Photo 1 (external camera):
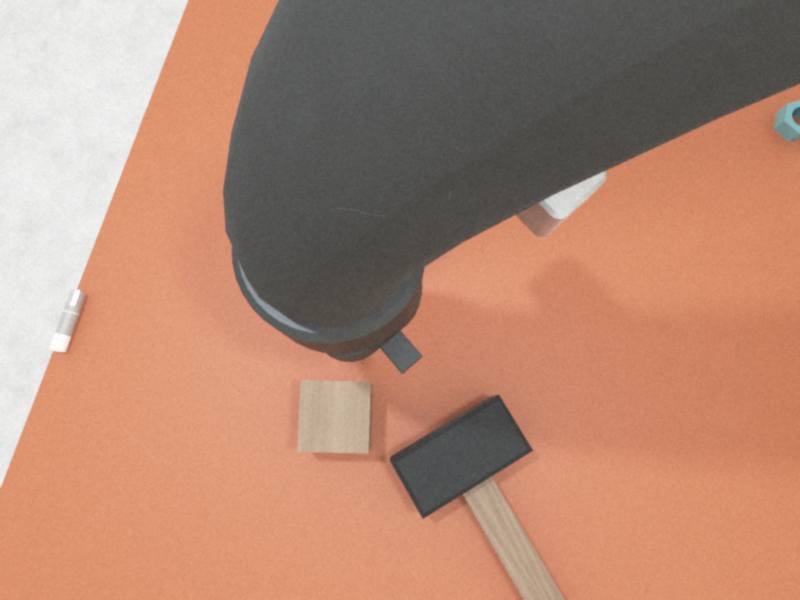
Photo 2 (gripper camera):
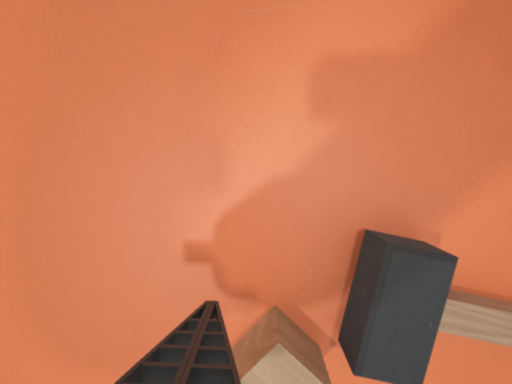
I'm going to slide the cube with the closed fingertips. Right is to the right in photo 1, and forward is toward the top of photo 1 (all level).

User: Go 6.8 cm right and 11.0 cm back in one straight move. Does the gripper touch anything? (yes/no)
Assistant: no
